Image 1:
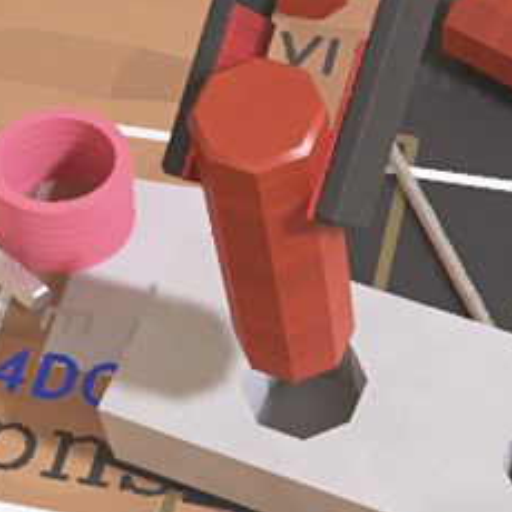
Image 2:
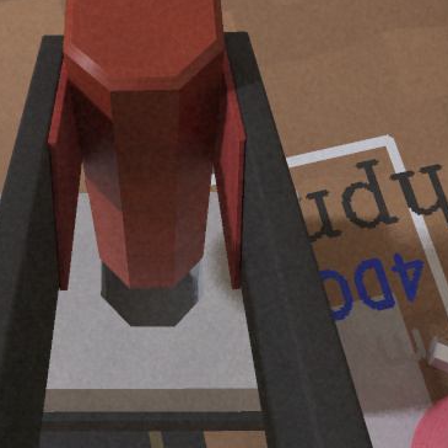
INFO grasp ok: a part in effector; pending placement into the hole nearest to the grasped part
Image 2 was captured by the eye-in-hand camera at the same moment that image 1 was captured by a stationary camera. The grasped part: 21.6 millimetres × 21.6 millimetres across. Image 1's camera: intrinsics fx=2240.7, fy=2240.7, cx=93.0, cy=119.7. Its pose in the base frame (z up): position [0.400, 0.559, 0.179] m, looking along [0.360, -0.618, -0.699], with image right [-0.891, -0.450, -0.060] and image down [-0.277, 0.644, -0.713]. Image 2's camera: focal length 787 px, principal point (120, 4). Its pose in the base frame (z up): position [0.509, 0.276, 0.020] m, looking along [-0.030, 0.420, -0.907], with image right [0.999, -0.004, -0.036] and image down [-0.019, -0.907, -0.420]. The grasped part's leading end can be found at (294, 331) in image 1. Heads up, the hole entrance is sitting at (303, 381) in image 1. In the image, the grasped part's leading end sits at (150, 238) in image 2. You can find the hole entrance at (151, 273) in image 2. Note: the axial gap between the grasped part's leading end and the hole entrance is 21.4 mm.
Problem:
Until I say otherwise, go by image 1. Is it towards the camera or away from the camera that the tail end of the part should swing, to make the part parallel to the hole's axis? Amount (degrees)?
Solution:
0 degrees
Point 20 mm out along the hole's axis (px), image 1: (294, 335)
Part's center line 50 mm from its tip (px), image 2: (146, 120)
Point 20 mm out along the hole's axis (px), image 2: (151, 241)
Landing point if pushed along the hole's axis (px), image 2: (151, 273)
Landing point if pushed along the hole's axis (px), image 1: (304, 382)
